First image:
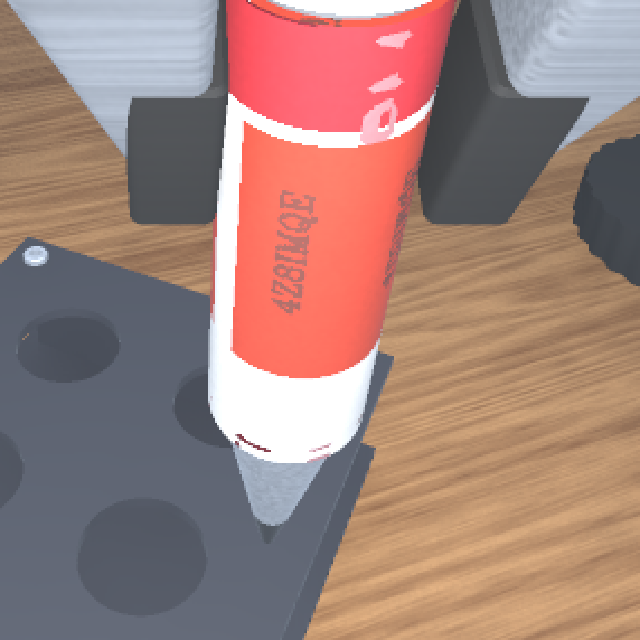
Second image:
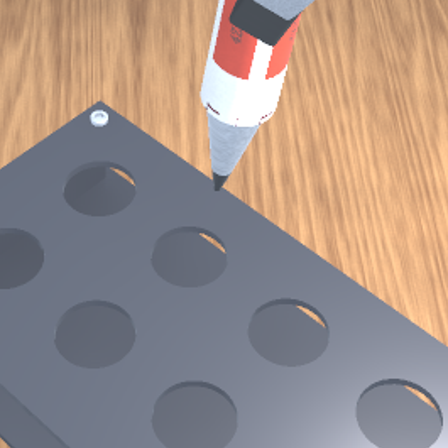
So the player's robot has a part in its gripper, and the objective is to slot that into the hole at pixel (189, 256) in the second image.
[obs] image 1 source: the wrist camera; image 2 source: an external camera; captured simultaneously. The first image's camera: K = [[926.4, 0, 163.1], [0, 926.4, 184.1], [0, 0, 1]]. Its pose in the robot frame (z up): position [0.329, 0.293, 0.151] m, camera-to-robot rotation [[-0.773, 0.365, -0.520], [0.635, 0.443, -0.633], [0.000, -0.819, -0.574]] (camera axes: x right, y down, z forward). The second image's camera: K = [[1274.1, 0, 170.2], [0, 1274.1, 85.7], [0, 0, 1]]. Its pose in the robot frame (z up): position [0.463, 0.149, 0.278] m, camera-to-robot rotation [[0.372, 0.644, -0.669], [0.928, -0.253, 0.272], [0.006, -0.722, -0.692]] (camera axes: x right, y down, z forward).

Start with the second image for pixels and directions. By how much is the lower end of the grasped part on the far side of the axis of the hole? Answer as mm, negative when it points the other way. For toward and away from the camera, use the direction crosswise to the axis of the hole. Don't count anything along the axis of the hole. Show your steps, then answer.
The second image: bottom at (217, 188), hole at (189, 256)
The first image: bottom at (267, 537), hole at (141, 553)
Let g be the gap along the axis, d the offset away from the second image's camera, and s the offset to the right in the second image
s ≈ 6.4 mm
In the second image it looks 17.3 mm out along the axis: 0.62 g + 0.78 d - 0.01 s = 17.3
In the first image it looks 17.9 mm across the axis (right is positive): 0.98 d + 0.22 s = 17.9
Solving: g = 6.8 mm, d = 16.8 mm
Final answer: 16.8
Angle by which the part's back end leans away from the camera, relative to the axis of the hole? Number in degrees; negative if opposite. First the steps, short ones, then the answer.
If it were straight, the part would be seen about 42° from end-on
It's seen about 40° from end-on
Its back end leans 42 - 40 = 2° toward the camera, so its bottom points away from the camera
Final answer: -2
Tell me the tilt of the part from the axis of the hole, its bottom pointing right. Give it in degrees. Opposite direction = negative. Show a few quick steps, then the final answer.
Bottom at (217, 188)
50 mm back along its center line: (249, 51)
If it were straight, that would be at (223, 42)
The difference has a component of 25.8 px right
At about 4.42 px/mm, that's 25.8 / 4.42 = 5.8 mm
Its back end leans asin(5.8 / 50) = 7° that way, so its bottom points left
Final answer: -7
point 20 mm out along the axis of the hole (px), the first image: (139, 466)
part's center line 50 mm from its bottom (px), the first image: (296, 307)
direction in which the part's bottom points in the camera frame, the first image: [0.02, 0.74, 0.67]
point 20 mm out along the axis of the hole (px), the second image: (190, 203)
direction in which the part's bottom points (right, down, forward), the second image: [-0.12, 0.68, 0.72]
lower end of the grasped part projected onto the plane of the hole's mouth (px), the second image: (216, 205)
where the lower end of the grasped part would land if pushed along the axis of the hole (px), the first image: (264, 564)
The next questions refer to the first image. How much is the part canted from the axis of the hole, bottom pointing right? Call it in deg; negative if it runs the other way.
0
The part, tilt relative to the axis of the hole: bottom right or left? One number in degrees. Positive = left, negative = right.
0
